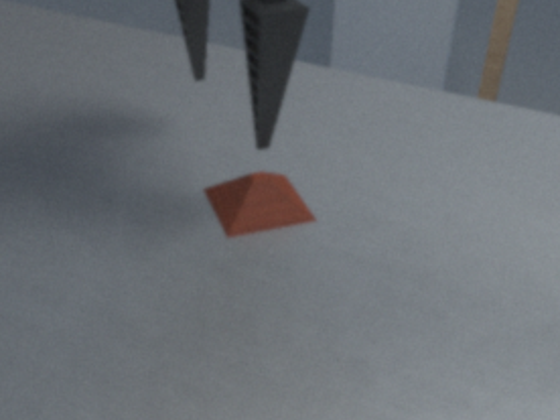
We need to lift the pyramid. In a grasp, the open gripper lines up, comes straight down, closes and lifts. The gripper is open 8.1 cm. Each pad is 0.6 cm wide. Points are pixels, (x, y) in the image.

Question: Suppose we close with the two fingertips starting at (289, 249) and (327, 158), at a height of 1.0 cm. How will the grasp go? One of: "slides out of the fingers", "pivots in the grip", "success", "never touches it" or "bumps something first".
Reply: never touches it
